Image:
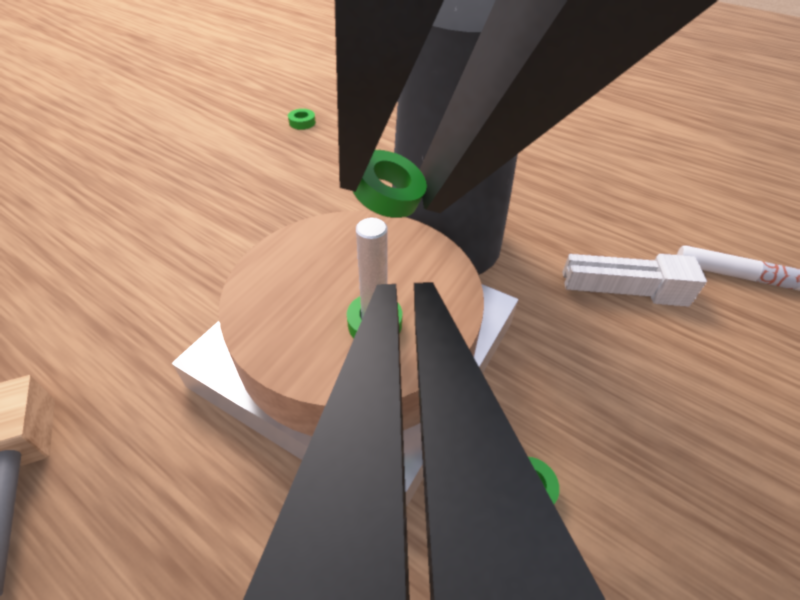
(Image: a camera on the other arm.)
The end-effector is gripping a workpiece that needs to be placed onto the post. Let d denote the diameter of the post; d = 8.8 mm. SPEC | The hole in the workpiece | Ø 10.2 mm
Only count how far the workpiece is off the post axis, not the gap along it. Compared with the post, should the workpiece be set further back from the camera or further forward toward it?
Further forward
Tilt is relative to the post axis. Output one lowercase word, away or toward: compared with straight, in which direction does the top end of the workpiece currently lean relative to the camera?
toward
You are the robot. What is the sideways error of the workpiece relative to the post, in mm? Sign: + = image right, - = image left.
+3.6 mm
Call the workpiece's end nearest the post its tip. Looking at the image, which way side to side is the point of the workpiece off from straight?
Left
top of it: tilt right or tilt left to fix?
left
